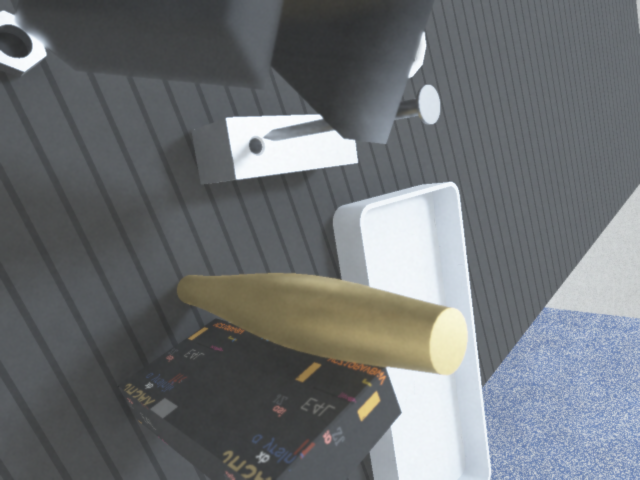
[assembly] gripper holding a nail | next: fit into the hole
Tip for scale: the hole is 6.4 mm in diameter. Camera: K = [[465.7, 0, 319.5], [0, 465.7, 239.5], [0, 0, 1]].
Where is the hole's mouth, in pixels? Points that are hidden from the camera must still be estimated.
[256, 145]
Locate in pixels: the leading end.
[263, 137]
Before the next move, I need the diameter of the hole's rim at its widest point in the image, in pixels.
16 px
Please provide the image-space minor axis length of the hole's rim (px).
13 px
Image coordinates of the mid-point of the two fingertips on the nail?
[367, 122]
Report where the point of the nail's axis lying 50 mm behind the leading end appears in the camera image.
[358, 118]
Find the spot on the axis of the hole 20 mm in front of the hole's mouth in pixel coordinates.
[287, 138]
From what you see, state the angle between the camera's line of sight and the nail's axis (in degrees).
38 deg
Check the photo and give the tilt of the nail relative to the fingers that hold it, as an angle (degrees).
53 deg
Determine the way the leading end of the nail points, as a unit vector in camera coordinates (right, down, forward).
[-0.70, -0.04, 0.71]
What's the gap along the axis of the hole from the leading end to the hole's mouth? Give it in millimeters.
2.1 mm
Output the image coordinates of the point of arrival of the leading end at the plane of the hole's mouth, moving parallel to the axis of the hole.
[260, 138]
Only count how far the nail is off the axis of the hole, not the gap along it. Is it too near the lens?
No
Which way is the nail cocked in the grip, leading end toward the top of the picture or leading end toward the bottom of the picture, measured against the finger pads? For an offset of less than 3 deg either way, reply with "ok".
ok
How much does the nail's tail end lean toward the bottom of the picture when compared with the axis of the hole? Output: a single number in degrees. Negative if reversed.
2
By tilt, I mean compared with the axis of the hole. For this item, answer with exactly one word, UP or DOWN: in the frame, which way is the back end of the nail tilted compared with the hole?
DOWN
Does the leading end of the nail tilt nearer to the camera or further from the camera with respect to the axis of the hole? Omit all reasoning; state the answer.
nearer
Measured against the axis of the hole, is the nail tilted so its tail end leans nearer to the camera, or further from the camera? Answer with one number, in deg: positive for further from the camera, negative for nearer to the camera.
2
